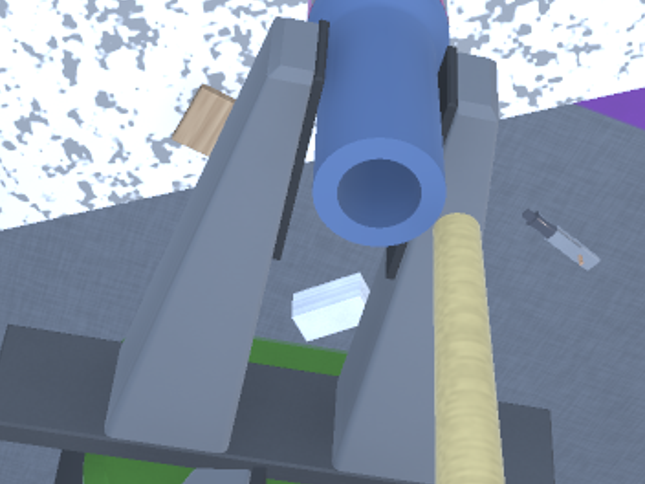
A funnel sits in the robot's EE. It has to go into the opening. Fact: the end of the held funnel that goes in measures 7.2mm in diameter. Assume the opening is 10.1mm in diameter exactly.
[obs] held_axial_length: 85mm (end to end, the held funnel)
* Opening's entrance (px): (379, 194)
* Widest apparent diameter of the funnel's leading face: 47 px
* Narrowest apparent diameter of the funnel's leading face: 35 px
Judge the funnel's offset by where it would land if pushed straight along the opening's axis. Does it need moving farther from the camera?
No.
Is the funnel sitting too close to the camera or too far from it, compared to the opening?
Too far
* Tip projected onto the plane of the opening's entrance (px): (456, 228)
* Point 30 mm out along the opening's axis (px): (381, 370)
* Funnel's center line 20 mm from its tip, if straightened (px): (465, 342)
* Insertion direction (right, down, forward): [0.00, -0.69, 0.73]
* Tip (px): (456, 230)
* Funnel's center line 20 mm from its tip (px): (463, 354)
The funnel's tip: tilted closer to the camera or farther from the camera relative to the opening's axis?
Closer
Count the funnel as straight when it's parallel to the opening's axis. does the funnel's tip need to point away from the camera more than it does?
yes
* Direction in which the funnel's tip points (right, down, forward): [0.01, -0.75, 0.66]
